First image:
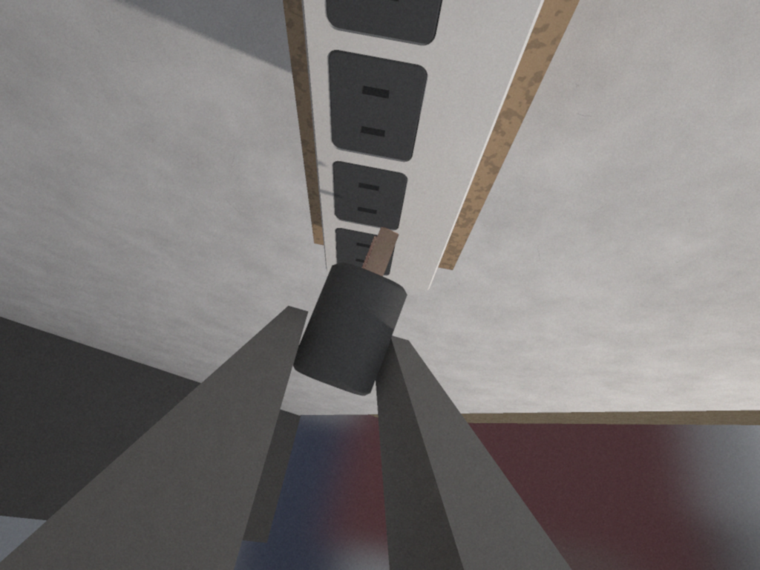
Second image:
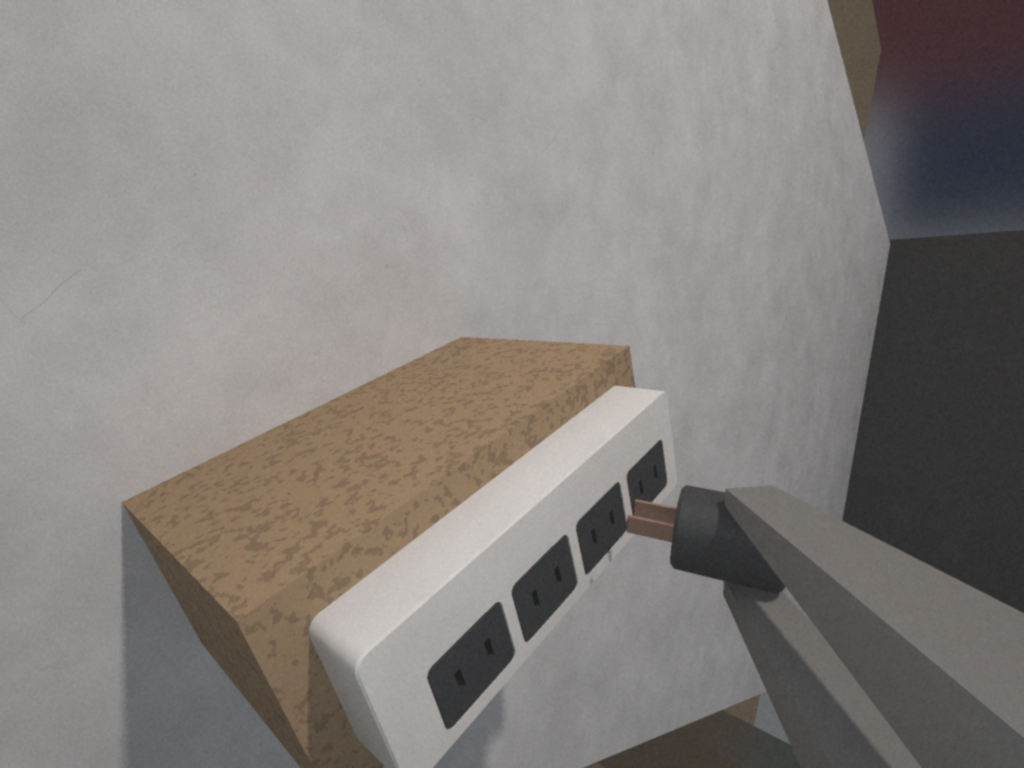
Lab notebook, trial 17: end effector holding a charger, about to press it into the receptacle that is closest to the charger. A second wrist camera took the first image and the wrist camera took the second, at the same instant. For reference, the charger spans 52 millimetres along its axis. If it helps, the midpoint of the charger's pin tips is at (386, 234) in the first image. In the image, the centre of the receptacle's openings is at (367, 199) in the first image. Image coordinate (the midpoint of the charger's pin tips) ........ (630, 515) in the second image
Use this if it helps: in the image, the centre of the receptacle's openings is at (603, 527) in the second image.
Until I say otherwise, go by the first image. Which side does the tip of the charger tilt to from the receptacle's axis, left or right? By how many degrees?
Right, 8°
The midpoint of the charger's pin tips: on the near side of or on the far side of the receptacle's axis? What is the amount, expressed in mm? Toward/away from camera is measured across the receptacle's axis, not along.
Far side, 0.6 mm
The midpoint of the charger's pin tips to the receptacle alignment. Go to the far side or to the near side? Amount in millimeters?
Near side, 0.6 mm
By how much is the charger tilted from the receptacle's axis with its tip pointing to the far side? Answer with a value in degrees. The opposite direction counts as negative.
-19
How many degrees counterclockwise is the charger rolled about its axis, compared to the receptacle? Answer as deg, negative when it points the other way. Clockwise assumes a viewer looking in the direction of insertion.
-12
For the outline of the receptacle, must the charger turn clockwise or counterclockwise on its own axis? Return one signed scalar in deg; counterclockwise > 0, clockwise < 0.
12
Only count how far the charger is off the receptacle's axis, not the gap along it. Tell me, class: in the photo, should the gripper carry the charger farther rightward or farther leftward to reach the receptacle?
It should carry it farther leftward.
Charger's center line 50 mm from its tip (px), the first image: (331, 375)
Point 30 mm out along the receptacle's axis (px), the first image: (349, 270)
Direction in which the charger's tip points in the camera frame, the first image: [0.36, -0.92, 0.17]
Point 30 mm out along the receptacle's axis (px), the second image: (675, 551)
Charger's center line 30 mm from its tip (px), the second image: (716, 533)
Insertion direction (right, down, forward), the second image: [-0.73, -0.09, 0.68]
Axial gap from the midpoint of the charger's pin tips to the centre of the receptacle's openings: 12.7 mm
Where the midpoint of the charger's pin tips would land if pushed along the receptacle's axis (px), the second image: (601, 506)
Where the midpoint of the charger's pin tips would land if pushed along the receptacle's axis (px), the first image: (392, 206)
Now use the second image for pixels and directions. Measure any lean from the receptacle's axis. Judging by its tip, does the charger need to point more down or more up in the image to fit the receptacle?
up
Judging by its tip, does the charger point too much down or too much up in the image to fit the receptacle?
down
